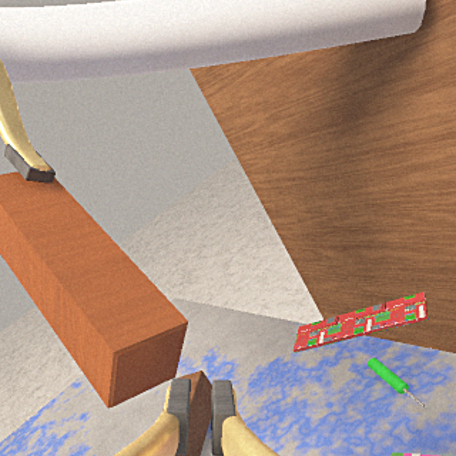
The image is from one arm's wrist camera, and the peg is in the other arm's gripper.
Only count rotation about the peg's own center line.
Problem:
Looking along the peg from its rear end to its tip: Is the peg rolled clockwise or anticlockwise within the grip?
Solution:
Clockwise
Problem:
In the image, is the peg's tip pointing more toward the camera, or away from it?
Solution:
Toward
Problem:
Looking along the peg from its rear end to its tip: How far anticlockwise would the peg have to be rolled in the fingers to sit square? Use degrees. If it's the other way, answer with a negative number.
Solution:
19
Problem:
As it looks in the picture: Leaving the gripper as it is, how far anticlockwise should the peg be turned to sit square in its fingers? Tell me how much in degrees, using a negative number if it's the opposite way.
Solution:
-19
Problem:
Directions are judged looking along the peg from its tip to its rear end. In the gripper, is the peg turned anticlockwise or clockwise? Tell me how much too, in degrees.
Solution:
19 degrees anticlockwise
